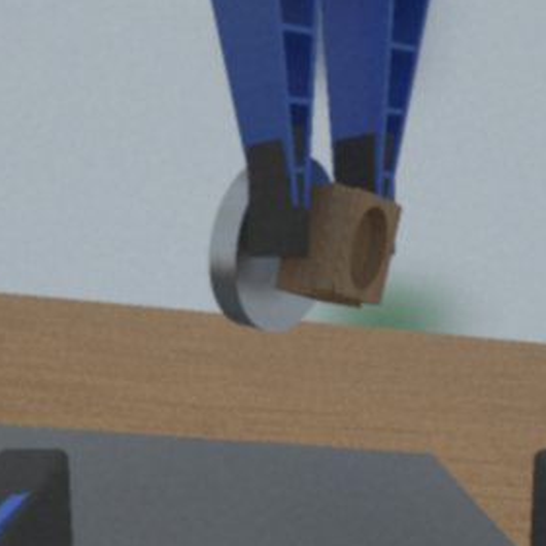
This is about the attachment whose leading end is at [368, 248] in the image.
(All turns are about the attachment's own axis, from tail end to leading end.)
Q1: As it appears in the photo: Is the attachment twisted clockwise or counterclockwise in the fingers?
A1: clockwise

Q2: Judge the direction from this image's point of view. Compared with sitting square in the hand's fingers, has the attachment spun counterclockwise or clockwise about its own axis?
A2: clockwise

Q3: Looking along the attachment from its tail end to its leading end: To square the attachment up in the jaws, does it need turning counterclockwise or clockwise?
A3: clockwise

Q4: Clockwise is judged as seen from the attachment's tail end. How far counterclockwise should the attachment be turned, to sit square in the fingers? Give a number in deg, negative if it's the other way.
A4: -15.1
